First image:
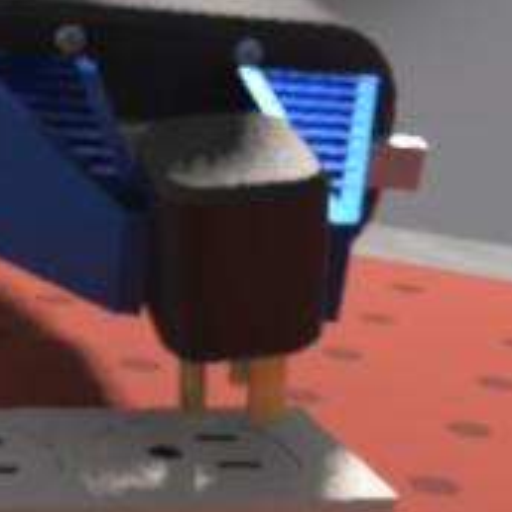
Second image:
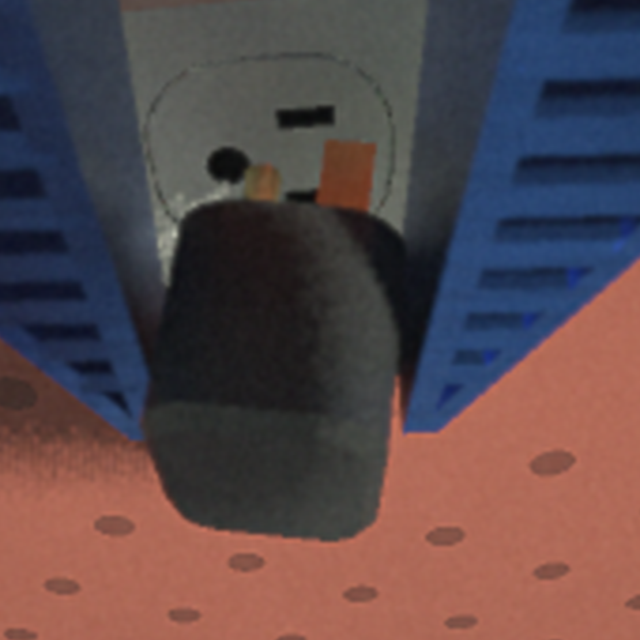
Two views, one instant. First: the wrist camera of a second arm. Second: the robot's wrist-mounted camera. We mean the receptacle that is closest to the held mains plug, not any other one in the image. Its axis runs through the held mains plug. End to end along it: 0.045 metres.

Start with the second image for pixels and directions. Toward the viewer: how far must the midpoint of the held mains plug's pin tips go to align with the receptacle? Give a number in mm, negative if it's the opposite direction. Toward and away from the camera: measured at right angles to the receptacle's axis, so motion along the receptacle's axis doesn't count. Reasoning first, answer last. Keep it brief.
The second image: tip at [309, 177], receptacle at [271, 162]
The first image: tip at [226, 405], receptacle at [198, 451]
Let g be the gap along the axis, d the offset away from the second image's camera, and s the offset to the right in the second image
s ≈ 5.0 mm
In the second image it looks 1.8 mm out along the axis: 0.61 g + 0.79 d - 0.02 s = 1.8
In the first image it looks 8.3 mm out along the axis: 0.94 g - 0.33 d + 0.09 s = 8.3
Solving: g = 7.2 mm, d = -3.2 mm
Final answer: -3.2
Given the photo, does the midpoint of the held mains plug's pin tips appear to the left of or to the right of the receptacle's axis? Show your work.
Tip at [309, 177], receptacle at [271, 162]
Gap along the axis ≈ 7.2 mm
Pushed straight in, it lands at [307, 141]
Its miss has a component of 37.0 px to the right
Scale that way ≈ 7.41 px/mm
Offset = 37.0 / 7.41 = 5.0 mm
Final answer: right
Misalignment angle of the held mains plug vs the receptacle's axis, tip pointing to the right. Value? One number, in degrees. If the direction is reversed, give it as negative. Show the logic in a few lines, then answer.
Tip at [309, 177]
30 mm back along its center line: [281, 378]
If it were straight, that would be at [316, 353]
The difference has a component of 36.0 px to the left
At about 8.65 px/mm, that's 36.0 / 8.65 = 4.2 mm
Its back end leans asin(4.2 / 30) = 8° that way, so its tip points to the right
Final answer: +8
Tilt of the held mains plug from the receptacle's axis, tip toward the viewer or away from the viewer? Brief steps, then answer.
If it were straight, the held mains plug would be seen about 38° from end-on
It's seen about 48° from end-on
Its back end leans 48 - 38 = 10° away from the viewer, so its tip points toward the viewer
Final answer: toward
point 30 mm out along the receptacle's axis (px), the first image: [216, 276]
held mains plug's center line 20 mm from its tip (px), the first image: [228, 297]
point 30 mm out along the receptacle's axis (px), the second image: [273, 326]
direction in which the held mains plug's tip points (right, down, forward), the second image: [0.12, -0.93, 0.35]
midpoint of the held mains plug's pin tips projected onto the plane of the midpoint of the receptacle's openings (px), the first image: [222, 445]
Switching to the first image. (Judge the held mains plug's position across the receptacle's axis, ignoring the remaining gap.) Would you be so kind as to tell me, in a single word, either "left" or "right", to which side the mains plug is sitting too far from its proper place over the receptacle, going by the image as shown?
right
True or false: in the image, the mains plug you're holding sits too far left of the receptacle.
False
